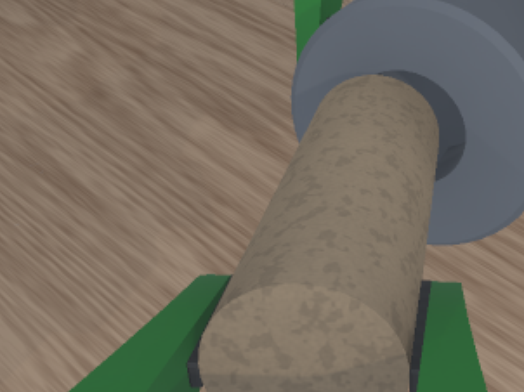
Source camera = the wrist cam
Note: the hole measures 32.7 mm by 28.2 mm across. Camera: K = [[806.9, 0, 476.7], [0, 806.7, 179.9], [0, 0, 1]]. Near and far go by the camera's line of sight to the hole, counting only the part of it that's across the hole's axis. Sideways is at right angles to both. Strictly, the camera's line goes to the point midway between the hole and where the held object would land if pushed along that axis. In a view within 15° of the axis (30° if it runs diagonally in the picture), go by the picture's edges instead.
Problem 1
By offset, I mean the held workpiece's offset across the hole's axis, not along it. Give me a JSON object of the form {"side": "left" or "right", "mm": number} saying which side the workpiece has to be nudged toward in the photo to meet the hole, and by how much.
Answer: {"side": "right", "mm": 4.1}

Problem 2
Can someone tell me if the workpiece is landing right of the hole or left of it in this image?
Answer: It's landing left of it.

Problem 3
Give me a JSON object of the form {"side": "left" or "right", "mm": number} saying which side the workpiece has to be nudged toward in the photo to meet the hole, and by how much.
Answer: {"side": "right", "mm": 4.1}

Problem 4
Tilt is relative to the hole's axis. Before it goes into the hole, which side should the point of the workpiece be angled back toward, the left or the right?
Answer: It should be angled back toward the right.

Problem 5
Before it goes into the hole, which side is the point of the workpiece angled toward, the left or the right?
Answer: It's angled toward the left.

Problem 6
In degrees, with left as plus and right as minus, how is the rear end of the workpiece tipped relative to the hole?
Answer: -10°

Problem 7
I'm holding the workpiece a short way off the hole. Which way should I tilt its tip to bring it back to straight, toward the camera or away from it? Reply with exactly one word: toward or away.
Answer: toward

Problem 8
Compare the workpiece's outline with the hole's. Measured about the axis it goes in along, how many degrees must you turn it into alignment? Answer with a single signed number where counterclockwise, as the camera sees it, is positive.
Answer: +4 degrees

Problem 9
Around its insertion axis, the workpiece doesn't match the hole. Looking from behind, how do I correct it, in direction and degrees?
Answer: Counter-clockwise by 4°

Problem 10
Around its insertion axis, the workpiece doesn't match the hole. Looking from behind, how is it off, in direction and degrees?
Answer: Clockwise by 4°
